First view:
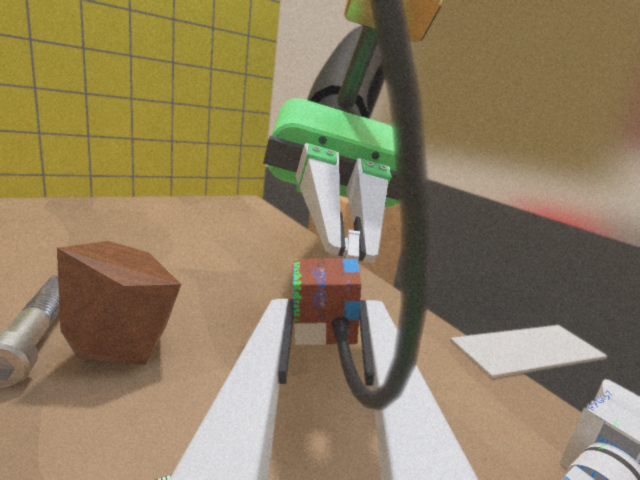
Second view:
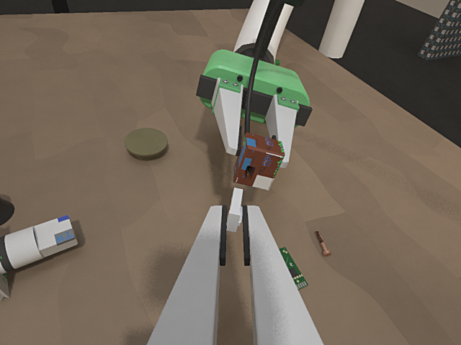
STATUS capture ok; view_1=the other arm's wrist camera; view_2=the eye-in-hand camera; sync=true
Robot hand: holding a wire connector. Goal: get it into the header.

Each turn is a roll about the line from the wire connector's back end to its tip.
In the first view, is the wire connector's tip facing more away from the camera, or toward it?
Toward
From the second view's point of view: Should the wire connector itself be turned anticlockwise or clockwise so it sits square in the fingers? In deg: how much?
Anticlockwise, 10°
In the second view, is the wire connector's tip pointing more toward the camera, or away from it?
Away
